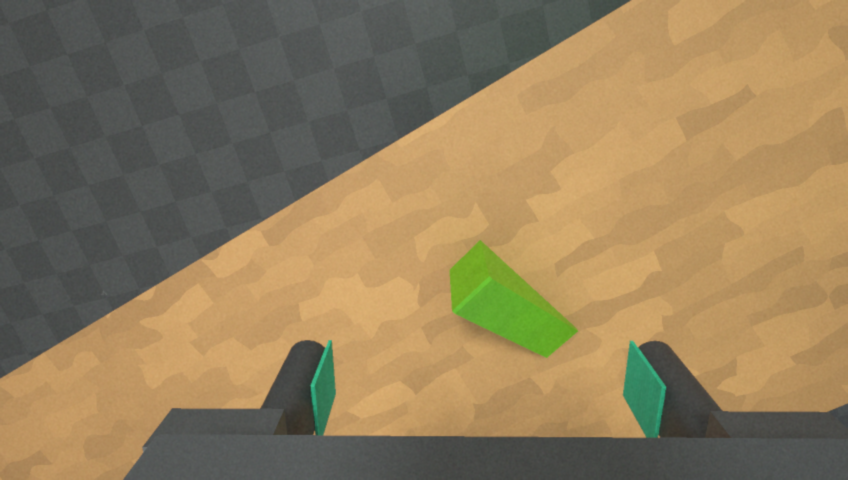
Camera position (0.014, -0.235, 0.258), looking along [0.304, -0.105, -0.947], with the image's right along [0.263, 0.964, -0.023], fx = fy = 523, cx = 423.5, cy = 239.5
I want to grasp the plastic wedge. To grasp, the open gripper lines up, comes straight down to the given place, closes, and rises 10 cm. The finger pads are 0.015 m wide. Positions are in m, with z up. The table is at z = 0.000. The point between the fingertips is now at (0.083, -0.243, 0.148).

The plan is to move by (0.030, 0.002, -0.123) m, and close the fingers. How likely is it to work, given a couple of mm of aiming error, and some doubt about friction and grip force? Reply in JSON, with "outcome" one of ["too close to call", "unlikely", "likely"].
{"outcome": "too close to call"}
